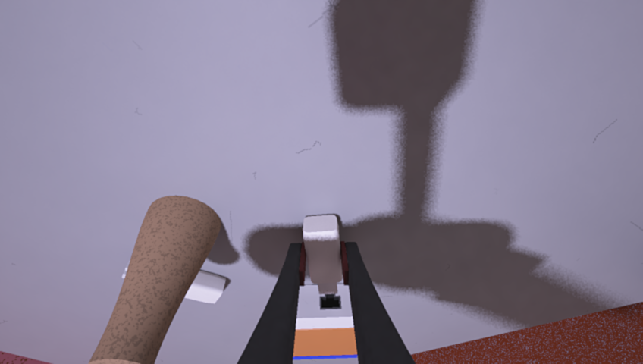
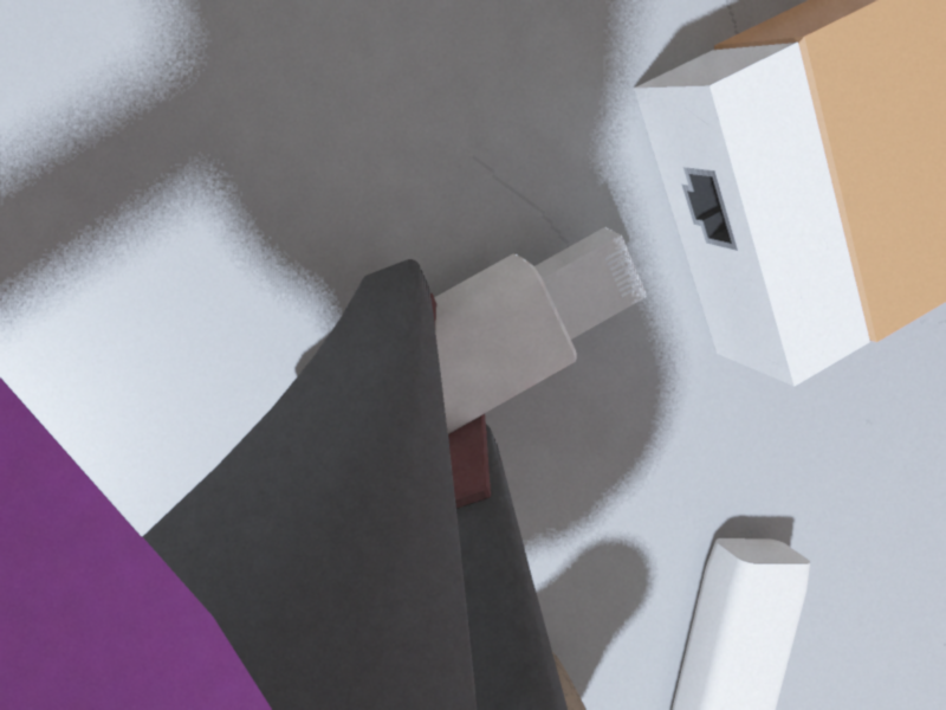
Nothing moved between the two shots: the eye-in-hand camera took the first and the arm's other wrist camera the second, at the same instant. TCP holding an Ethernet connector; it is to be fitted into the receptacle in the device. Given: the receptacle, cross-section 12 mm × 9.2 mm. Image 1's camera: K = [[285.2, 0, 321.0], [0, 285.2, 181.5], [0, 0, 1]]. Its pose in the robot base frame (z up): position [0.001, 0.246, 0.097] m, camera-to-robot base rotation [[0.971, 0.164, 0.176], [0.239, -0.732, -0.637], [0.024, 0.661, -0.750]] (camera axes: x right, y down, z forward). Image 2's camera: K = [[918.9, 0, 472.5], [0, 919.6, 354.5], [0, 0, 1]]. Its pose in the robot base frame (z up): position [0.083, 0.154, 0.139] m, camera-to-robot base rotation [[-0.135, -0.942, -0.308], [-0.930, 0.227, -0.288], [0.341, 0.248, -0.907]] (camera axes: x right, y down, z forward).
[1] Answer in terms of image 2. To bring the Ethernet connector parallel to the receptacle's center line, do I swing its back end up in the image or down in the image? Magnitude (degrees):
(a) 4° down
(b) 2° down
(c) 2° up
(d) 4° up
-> c
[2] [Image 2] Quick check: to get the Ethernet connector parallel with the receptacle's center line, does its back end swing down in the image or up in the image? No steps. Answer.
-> Up
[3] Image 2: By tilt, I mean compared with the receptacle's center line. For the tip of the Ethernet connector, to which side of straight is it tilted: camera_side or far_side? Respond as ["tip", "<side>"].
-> ["tip", "camera_side"]
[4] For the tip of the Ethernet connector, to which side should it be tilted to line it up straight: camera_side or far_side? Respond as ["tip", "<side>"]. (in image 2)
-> ["tip", "far_side"]
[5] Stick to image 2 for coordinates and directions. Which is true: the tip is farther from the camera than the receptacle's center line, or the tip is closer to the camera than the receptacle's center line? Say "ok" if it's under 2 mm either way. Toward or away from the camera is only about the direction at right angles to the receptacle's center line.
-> ok
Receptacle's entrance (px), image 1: x=330, y=302
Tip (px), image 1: x=328, y=289
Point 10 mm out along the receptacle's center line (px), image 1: x=330, y=295
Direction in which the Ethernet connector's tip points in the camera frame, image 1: [0.09, 0.81, 0.57]
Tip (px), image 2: x=626, y=261
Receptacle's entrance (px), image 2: x=710, y=208
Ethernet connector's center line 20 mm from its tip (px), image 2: x=520, y=320
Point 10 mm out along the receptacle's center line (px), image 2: x=660, y=234
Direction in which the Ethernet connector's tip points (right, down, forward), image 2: [0.87, -0.49, 0.07]
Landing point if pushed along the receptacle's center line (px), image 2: x=712, y=215
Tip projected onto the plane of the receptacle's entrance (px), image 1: x=328, y=302
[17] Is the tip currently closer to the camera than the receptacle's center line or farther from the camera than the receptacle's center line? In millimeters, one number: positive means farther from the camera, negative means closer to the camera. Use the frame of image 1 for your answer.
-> -0.1
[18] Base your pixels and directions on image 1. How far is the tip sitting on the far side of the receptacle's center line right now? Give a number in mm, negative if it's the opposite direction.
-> -0.1
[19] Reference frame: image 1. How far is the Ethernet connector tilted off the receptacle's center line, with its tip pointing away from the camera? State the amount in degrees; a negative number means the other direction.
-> -6
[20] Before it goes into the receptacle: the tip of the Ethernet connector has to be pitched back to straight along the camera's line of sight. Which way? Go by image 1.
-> Away from the lens
